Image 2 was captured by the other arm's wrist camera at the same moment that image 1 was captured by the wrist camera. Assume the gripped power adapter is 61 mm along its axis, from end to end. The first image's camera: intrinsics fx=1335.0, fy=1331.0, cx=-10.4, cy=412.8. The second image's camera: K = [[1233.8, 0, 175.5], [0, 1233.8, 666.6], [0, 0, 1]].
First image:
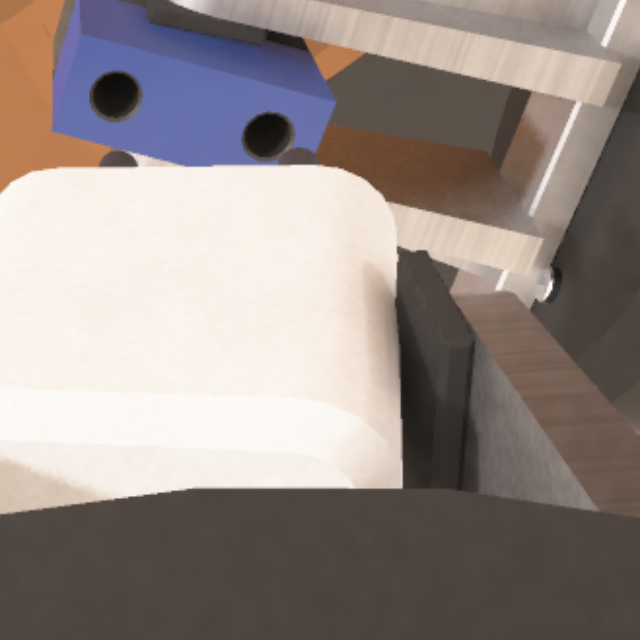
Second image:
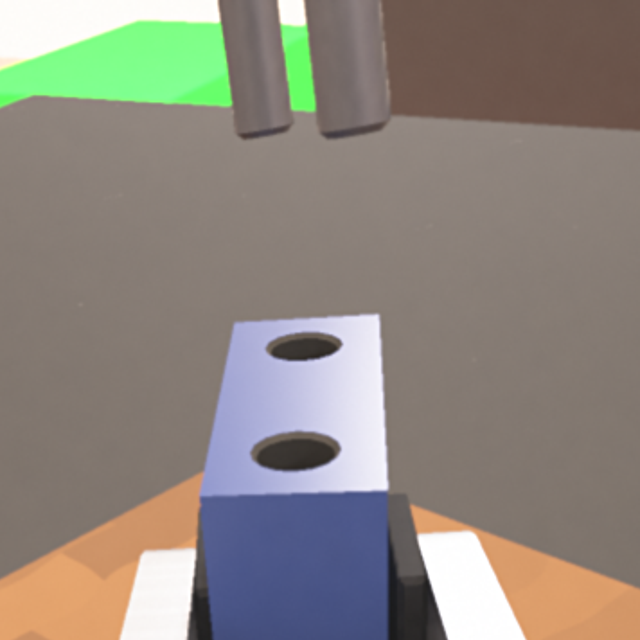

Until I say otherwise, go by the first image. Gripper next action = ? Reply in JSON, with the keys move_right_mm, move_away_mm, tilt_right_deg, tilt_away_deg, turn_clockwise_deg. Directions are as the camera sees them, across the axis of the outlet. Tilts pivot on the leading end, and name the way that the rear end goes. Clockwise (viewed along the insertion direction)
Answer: {"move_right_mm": -0.3, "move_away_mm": 1.1, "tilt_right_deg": 11, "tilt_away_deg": 0, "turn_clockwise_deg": 21}
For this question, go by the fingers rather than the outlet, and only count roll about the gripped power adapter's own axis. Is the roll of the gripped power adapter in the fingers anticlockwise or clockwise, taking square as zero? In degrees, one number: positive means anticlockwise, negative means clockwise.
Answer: 0
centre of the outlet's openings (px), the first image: [192, 117]
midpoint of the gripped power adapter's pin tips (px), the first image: [207, 166]
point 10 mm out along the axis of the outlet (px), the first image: [199, 147]
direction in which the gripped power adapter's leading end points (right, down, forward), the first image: [0.23, -0.56, 0.79]
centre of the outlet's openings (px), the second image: [300, 394]
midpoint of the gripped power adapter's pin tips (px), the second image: [305, 135]
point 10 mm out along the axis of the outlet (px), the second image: [294, 262]
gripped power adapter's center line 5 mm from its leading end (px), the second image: [295, 52]
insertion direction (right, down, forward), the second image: [0.10, 0.81, 0.58]
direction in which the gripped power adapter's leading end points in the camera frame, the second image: [0.17, 0.89, 0.42]
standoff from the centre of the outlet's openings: 18.4 mm
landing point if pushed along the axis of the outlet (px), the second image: [314, 392]
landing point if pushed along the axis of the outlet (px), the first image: [193, 107]
